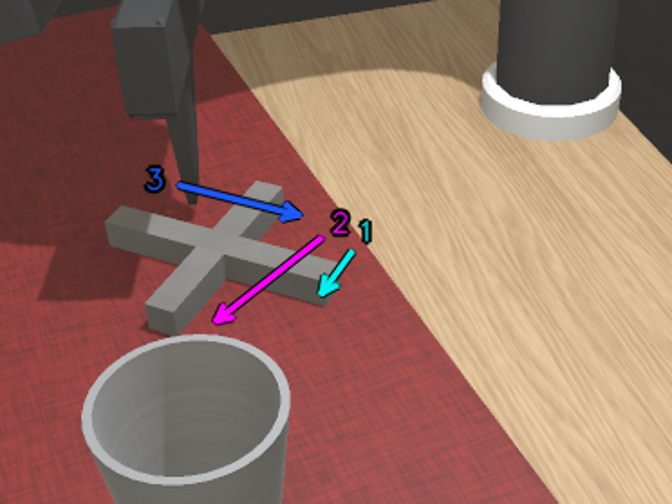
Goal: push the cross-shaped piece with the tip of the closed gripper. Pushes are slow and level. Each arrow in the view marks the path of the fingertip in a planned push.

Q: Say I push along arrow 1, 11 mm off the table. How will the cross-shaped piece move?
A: It slides, and turns clockwise by about 15° (seen from above).
